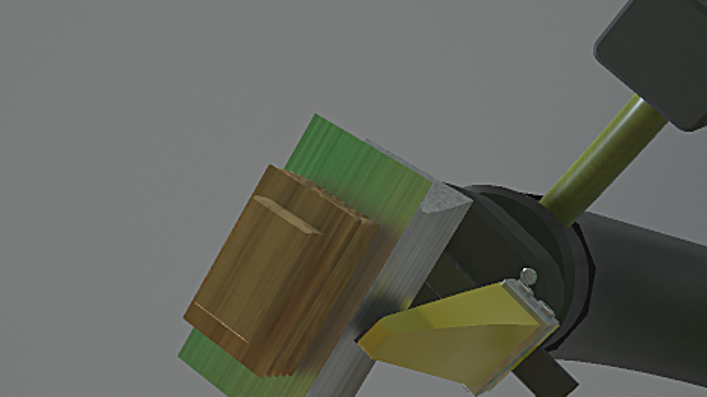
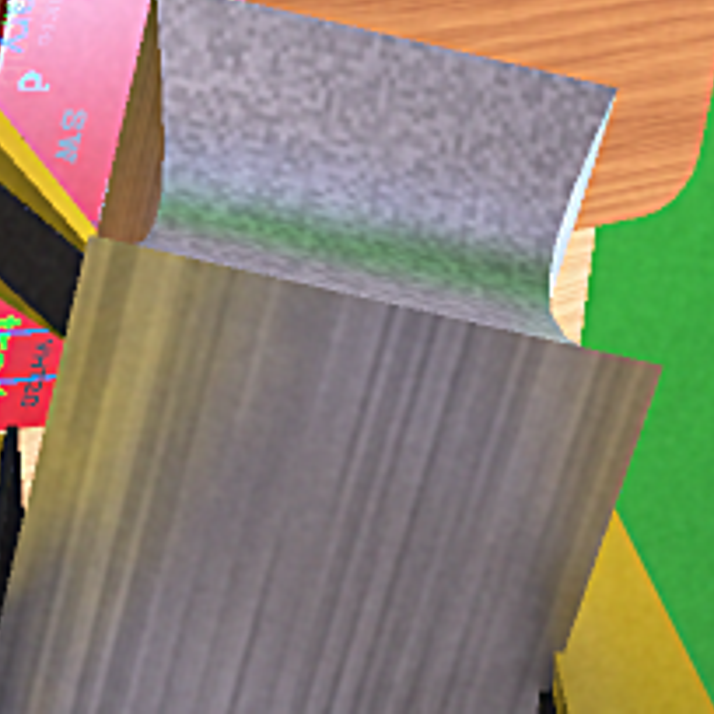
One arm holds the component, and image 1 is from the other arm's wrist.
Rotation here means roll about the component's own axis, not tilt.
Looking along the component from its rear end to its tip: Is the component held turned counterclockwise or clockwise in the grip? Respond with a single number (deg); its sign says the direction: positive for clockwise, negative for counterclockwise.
+14
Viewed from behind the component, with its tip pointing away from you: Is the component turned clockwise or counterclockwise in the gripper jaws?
clockwise
